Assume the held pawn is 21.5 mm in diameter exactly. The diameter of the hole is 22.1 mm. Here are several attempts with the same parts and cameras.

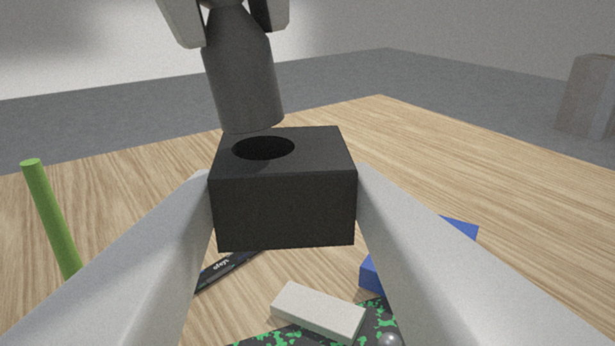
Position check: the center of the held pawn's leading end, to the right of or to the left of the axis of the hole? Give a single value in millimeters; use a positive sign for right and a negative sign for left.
-2.7
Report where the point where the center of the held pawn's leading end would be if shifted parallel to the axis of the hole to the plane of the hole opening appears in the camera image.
(255, 148)
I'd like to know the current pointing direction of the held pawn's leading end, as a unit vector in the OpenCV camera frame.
[0.17, 0.89, 0.41]

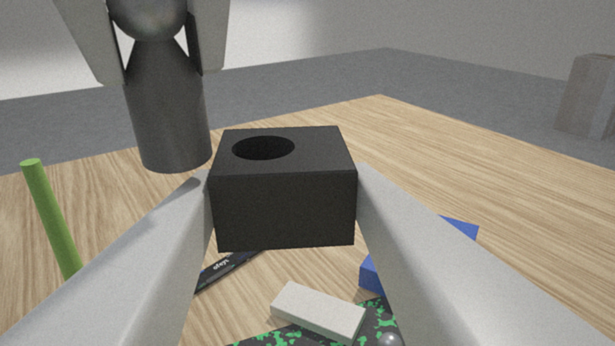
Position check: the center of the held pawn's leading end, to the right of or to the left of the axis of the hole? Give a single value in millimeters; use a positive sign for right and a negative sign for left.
-27.8
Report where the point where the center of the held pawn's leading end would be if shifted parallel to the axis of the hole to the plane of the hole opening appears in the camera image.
(179, 163)
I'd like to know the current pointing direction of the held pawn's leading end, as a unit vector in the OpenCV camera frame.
[-0.01, 0.85, 0.52]

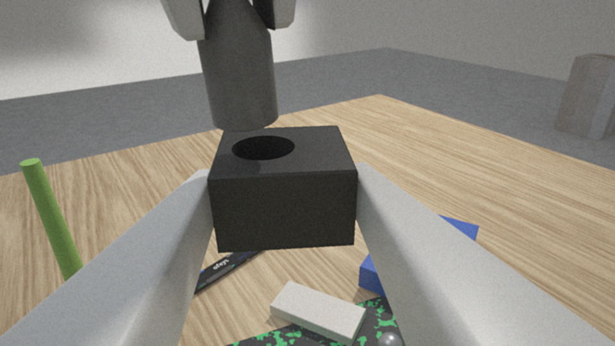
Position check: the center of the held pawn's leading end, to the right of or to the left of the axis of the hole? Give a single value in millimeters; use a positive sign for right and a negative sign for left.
-4.9
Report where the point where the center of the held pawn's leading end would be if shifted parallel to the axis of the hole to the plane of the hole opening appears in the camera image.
(249, 152)
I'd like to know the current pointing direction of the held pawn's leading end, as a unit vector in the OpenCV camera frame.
[0.06, 0.87, 0.49]
